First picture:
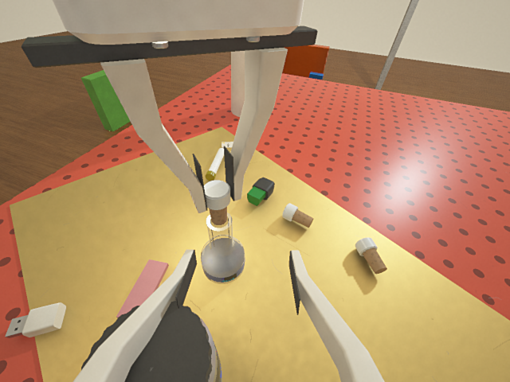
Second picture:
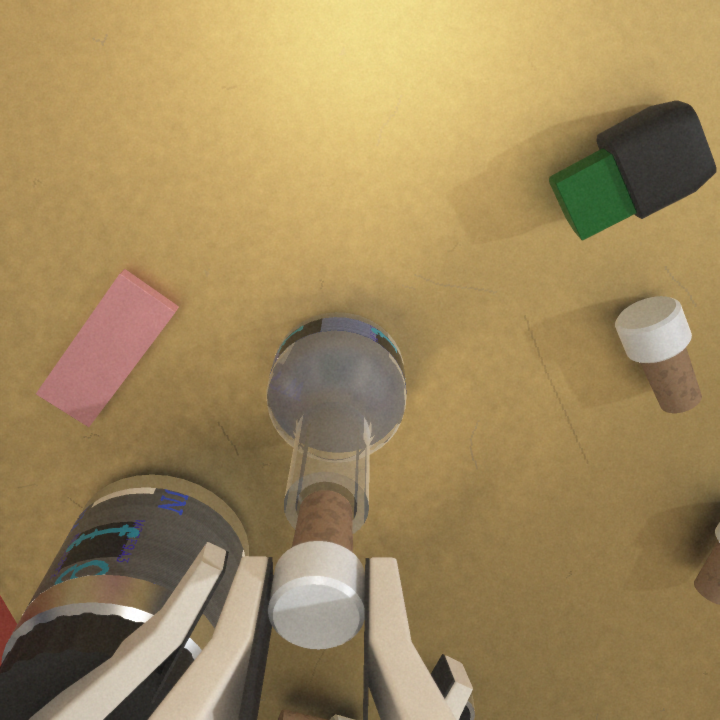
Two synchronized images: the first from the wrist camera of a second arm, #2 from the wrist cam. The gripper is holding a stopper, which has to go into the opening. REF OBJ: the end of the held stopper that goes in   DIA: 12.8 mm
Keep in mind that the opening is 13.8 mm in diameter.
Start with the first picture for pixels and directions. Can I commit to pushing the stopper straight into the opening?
Yes. It's lined up and straight, so slide it straight in.
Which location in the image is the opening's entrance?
(219, 220)
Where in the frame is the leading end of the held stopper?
(219, 219)
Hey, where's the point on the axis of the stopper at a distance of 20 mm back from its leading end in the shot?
(217, 200)
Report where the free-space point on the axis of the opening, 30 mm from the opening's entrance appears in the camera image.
(216, 191)
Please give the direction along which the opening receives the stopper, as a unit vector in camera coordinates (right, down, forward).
[-0.05, 0.71, 0.70]
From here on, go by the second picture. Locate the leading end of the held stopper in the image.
(325, 512)
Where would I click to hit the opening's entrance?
(326, 507)
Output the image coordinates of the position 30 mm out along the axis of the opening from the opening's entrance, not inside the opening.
(317, 605)
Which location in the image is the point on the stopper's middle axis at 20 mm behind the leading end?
(320, 574)
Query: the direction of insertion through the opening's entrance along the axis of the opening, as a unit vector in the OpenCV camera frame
[0.02, -0.44, 0.90]
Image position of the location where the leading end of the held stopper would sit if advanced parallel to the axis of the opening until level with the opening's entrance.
(326, 507)
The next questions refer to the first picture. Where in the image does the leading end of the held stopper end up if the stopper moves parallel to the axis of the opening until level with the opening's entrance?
(219, 220)
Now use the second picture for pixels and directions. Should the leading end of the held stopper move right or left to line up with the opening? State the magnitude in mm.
0 mm
